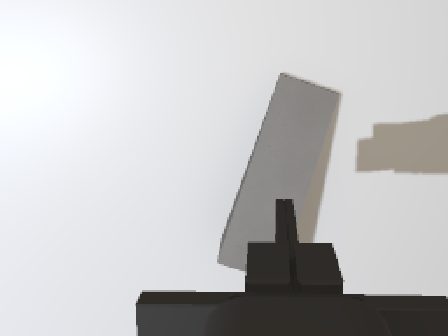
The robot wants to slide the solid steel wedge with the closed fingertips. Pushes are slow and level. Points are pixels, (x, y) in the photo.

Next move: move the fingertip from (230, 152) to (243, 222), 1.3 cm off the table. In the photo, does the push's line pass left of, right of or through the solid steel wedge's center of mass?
Left of it

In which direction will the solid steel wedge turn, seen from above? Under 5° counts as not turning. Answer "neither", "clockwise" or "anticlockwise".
anticlockwise
